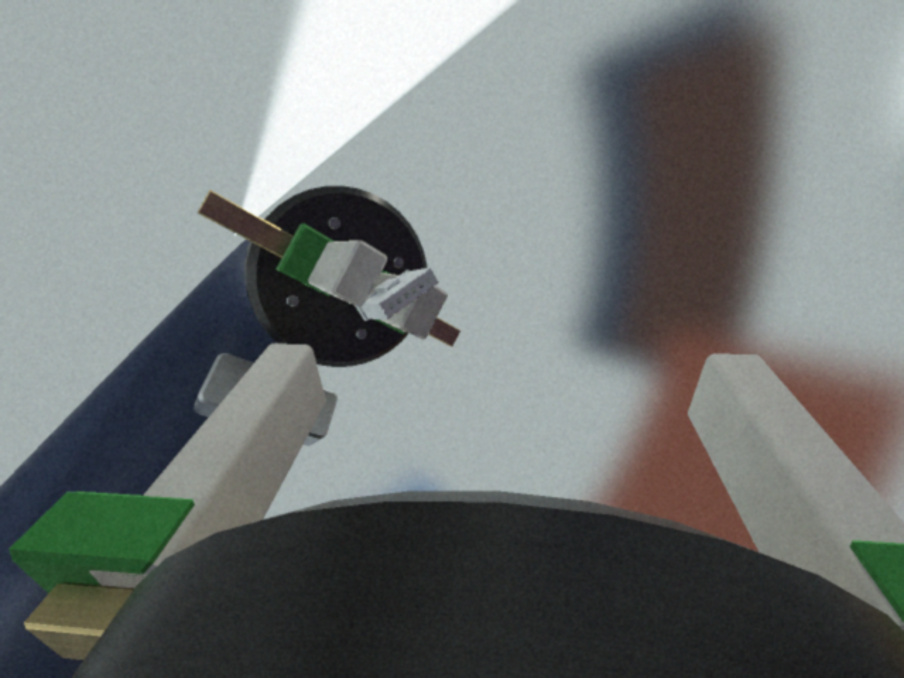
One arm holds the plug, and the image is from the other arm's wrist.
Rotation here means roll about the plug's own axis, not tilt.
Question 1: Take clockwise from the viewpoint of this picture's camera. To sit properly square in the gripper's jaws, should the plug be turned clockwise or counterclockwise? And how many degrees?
30° counterclockwise
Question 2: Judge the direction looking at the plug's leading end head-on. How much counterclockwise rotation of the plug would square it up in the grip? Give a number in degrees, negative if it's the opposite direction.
+30
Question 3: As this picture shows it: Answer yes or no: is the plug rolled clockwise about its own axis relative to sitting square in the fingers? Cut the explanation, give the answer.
yes
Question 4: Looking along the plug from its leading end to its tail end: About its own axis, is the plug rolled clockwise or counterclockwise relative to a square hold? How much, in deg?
30° clockwise
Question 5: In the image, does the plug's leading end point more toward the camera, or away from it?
toward
